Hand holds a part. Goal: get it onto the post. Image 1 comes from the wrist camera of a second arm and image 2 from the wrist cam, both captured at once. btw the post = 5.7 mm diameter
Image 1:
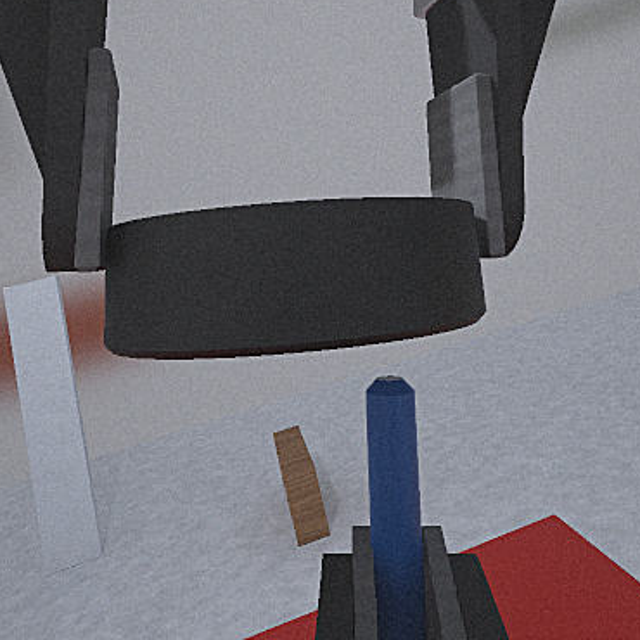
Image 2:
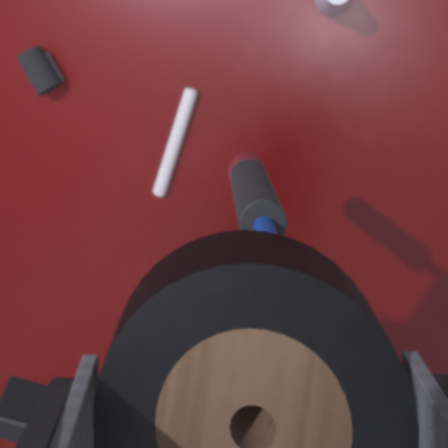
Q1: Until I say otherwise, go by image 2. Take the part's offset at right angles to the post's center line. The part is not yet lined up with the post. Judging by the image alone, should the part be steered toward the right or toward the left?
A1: Toward the right
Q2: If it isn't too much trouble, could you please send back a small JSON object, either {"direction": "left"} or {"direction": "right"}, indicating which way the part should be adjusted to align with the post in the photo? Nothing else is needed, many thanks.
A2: {"direction": "right"}
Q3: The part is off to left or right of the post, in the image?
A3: Left
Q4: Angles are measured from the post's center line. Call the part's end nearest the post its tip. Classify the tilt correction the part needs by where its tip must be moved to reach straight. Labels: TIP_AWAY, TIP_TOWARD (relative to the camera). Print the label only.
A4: TIP_TOWARD
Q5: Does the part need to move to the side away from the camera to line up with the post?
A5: Yes
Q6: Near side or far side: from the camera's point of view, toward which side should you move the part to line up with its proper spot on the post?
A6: Far side
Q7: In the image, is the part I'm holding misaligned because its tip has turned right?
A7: Yes
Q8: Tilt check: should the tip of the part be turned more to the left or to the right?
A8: left
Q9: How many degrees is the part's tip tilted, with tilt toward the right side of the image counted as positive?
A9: 2°
